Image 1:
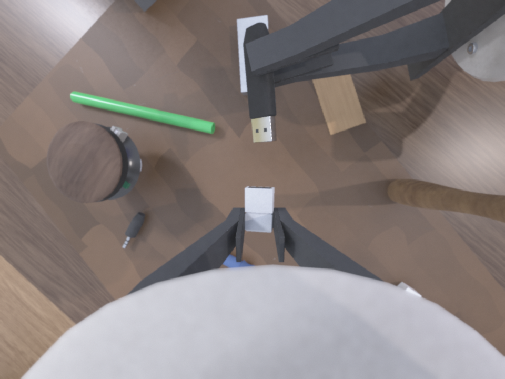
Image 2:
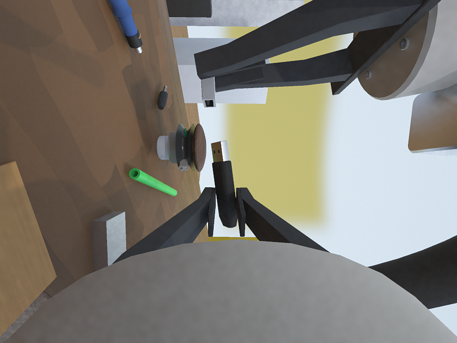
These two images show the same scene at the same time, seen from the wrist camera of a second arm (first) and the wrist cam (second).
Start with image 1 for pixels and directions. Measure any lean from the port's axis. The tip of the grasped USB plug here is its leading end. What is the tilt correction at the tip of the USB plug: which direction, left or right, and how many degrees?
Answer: Left, 6°
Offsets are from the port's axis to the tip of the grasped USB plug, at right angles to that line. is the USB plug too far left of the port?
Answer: no
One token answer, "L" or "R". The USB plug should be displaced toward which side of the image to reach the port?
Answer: L
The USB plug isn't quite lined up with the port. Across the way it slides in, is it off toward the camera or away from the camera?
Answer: toward
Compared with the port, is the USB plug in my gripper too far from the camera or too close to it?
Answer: It's too close to the camera.
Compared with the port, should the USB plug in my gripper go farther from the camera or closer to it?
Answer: It should go farther from the camera.
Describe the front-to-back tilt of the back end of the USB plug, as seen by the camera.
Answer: Leaning toward the camera
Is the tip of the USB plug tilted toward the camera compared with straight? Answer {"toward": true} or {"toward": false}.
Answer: {"toward": false}
